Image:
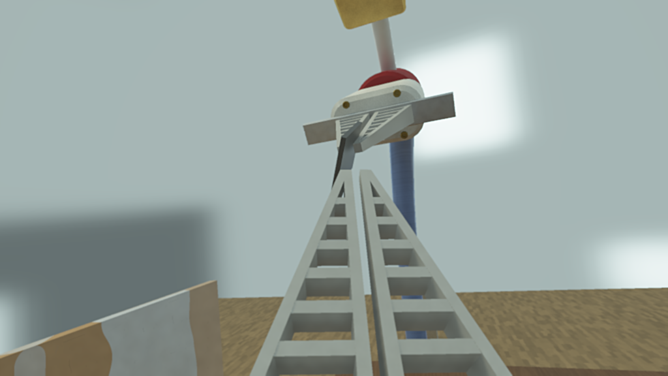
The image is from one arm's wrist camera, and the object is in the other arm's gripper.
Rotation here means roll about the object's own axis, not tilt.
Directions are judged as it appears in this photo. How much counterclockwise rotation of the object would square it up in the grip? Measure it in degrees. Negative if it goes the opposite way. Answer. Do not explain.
24

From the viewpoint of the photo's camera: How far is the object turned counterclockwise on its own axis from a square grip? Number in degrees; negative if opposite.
-24

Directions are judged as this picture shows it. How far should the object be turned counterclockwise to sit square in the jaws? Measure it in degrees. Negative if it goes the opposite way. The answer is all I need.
24

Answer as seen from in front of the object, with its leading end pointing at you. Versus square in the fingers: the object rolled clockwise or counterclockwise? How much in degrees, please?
24° clockwise
